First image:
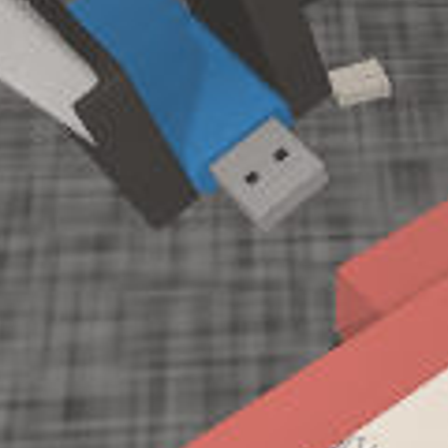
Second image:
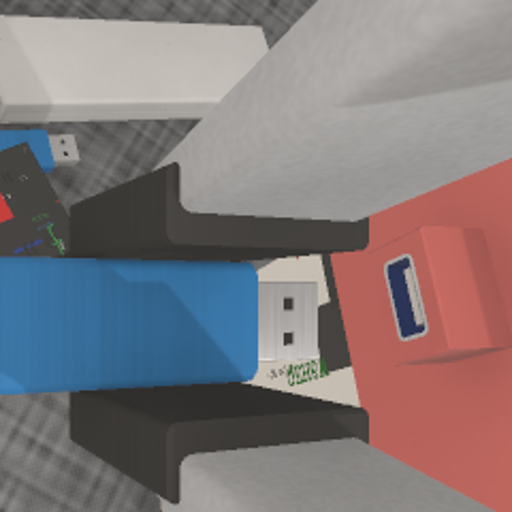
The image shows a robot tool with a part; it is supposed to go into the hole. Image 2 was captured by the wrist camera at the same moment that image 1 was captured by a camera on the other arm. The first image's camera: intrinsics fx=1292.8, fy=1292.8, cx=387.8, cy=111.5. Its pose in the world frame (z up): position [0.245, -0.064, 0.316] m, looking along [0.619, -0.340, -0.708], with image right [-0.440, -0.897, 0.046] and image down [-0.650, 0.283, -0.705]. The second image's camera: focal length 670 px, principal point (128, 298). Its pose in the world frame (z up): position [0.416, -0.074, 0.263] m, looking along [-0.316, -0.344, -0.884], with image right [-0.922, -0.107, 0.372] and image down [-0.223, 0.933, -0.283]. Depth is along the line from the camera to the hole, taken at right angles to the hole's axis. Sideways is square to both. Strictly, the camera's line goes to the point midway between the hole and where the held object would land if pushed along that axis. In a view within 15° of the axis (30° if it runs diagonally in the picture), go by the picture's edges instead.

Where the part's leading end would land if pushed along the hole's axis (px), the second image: (398, 318)
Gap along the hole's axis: 18 mm
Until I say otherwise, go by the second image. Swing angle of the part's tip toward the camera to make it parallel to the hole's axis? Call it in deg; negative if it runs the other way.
0.0
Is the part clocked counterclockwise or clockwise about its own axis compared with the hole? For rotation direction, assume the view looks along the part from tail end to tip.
Clockwise
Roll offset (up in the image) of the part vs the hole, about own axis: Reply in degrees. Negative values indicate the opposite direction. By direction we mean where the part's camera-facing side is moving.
-16.5
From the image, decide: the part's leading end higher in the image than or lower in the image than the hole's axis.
Lower
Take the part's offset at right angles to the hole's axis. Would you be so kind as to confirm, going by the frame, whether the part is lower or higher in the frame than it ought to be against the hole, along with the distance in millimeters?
Lower, 4 mm
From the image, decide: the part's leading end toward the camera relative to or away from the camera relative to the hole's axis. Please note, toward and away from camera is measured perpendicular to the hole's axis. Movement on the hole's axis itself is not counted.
Away
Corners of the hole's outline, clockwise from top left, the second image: (386, 266), (408, 256), (426, 331), (402, 338)
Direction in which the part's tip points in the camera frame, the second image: [0.92, 0.00, 0.39]
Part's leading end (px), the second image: (310, 320)
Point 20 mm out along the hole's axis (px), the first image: (304, 170)
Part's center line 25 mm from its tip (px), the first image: (194, 98)
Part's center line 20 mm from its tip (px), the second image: (198, 322)
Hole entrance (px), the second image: (405, 297)
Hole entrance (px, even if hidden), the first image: (395, 259)
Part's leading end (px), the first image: (294, 198)
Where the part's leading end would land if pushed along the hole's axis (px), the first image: (377, 281)
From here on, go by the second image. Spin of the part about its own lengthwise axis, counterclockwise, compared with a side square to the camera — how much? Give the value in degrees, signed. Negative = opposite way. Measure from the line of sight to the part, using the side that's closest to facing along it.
-2.3
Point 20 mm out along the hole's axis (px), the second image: (307, 297)
